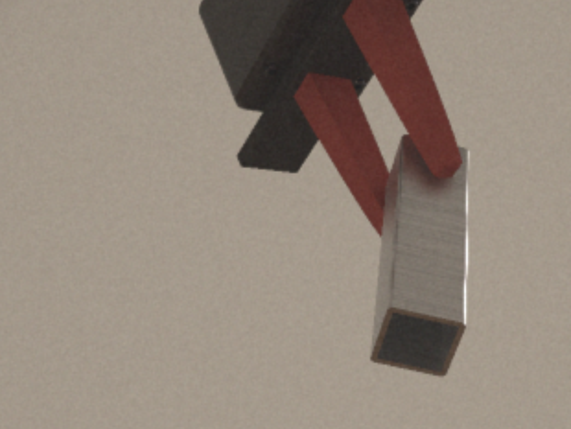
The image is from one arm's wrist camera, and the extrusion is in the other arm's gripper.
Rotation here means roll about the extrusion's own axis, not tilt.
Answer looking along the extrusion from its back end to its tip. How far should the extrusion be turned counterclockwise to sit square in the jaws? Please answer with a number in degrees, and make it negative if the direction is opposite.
+16

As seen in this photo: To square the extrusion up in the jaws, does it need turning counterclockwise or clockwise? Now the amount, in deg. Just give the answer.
16 degrees clockwise
